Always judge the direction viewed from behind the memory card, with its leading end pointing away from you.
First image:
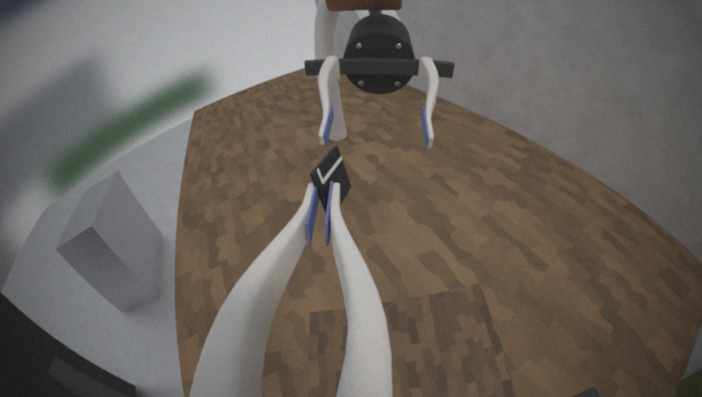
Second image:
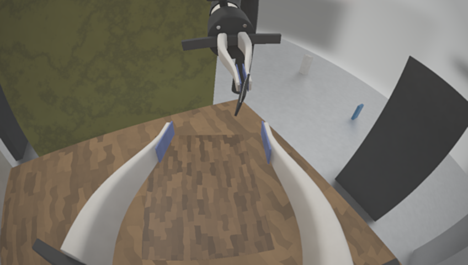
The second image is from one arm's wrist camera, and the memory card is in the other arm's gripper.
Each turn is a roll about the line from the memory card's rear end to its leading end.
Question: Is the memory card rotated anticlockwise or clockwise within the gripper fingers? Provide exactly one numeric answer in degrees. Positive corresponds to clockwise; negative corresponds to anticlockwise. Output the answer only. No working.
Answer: -18
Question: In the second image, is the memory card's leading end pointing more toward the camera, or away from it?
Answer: Toward
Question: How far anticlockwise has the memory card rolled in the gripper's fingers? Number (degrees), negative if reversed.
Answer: 18
